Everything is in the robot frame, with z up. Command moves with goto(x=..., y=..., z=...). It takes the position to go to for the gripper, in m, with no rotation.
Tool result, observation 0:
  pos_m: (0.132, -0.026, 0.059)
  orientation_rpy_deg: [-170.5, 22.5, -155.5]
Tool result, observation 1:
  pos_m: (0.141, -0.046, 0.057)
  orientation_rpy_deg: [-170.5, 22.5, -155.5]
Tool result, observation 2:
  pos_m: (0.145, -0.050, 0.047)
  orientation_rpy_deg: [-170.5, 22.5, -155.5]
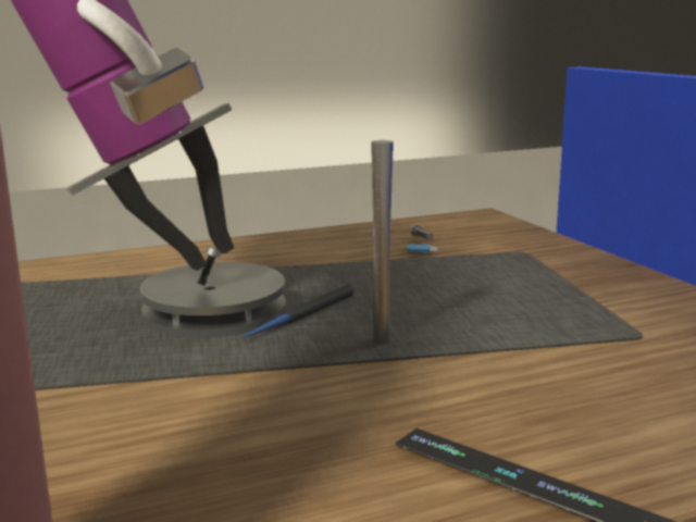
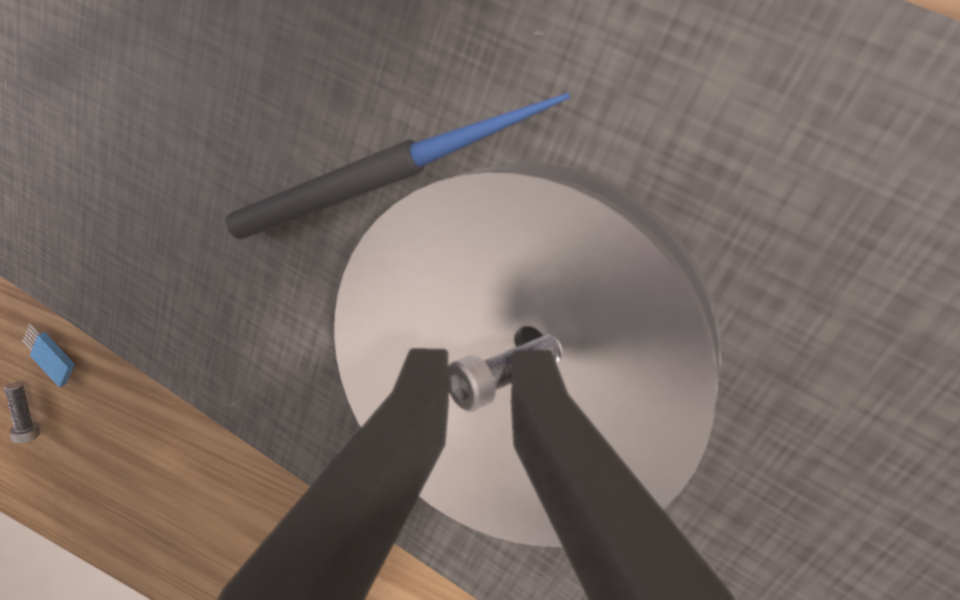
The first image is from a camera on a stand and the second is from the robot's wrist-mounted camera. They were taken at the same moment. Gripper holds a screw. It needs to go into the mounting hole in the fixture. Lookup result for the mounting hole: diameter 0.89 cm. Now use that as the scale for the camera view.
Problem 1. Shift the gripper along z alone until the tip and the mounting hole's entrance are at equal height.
goto(x=0.145, y=-0.050, z=0.043)
